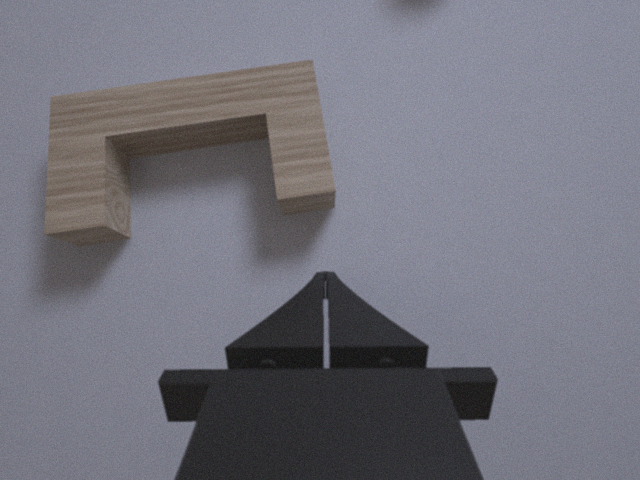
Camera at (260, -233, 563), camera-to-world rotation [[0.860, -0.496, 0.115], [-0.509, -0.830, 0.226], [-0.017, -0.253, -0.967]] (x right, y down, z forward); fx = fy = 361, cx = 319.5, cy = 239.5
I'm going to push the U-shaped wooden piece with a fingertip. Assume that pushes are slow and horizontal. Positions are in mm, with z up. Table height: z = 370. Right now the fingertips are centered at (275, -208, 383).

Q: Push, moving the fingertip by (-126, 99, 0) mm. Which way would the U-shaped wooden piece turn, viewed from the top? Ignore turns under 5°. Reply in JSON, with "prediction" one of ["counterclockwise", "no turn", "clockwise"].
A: {"prediction": "no turn"}

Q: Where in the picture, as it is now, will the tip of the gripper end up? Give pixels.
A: (22, 236)
